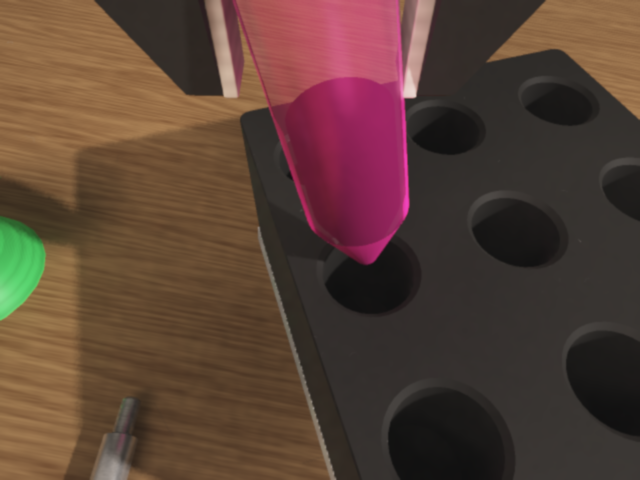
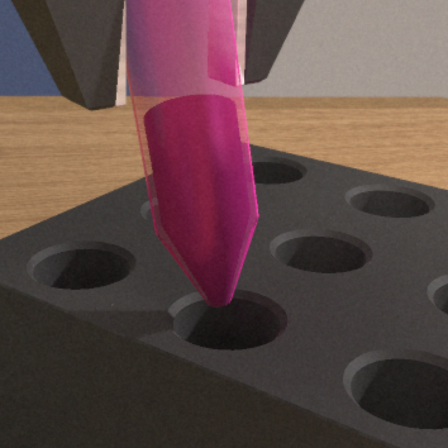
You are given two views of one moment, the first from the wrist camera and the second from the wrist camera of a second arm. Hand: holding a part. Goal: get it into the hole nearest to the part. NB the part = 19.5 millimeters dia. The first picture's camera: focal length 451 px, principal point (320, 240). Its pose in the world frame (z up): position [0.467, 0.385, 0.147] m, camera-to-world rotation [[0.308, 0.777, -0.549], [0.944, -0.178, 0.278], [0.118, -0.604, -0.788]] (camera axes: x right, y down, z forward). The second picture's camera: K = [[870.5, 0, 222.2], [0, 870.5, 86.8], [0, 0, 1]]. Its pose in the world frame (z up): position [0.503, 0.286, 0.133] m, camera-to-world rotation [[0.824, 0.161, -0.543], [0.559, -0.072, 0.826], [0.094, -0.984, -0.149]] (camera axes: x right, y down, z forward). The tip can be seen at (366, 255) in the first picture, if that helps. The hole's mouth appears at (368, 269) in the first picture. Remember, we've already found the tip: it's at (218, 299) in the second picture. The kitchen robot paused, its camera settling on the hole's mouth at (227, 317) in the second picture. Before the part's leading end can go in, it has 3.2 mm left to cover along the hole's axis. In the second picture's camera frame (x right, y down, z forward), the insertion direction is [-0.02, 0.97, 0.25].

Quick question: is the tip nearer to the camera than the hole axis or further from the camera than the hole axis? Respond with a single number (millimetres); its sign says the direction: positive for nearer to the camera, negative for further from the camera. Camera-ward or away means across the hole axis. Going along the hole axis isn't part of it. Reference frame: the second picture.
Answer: -0.9

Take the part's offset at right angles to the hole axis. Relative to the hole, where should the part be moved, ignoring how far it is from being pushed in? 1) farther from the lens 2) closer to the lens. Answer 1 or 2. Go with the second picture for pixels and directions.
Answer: 2

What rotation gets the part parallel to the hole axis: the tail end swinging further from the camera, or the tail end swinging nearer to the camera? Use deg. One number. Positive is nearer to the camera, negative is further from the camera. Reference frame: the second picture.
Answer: -6

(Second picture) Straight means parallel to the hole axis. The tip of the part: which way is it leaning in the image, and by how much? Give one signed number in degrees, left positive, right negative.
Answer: -9°

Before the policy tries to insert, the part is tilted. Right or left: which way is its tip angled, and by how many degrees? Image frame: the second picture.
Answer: Right, 9 degrees

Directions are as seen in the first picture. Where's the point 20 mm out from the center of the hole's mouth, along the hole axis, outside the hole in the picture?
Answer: (378, 213)

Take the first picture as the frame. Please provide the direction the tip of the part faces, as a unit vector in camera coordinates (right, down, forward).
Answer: [0.19, 0.57, 0.80]

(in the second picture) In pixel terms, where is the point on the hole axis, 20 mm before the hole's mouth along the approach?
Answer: (229, 220)

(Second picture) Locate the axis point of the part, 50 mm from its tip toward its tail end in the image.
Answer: (180, 55)

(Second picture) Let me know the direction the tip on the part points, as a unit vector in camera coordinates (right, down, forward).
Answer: [0.13, 0.93, 0.35]

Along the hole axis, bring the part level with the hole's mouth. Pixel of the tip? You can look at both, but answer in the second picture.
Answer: (218, 314)

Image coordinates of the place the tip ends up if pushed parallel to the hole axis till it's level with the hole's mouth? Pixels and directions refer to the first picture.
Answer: (364, 262)
